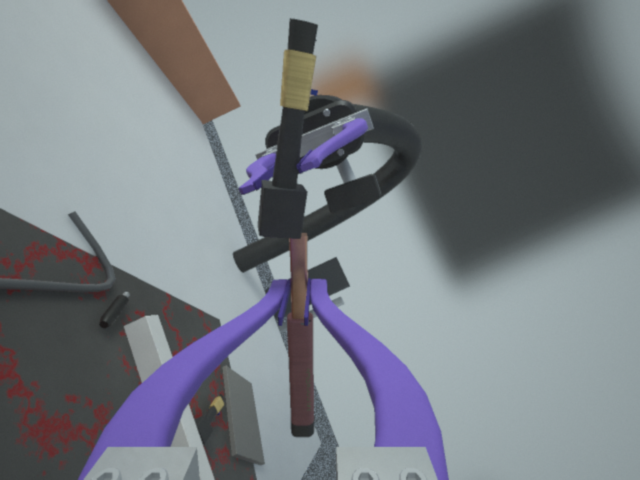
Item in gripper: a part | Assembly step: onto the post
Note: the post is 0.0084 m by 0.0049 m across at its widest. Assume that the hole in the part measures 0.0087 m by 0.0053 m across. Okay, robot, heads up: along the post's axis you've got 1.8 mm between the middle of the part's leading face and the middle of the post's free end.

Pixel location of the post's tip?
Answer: [298, 234]
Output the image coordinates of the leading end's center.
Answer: [278, 231]
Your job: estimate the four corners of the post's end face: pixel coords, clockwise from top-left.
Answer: [289, 232], [307, 232], [306, 236], [288, 236]
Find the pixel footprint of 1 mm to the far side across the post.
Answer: 0.7
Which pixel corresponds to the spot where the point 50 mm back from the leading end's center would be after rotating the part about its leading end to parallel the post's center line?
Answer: [273, 116]
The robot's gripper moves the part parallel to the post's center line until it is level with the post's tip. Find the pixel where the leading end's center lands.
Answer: [278, 235]
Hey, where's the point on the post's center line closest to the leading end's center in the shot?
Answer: [298, 230]
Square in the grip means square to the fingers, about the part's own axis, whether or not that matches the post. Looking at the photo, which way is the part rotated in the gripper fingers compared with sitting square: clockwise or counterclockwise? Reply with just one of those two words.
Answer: counterclockwise
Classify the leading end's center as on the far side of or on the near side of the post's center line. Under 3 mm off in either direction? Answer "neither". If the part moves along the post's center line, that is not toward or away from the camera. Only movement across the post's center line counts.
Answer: neither
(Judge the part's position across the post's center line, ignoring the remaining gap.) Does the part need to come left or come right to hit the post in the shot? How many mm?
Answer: Right, 9.0 mm
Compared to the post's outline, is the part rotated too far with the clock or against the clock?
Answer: against
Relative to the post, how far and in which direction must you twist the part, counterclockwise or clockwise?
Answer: Twist it 13° clockwise.
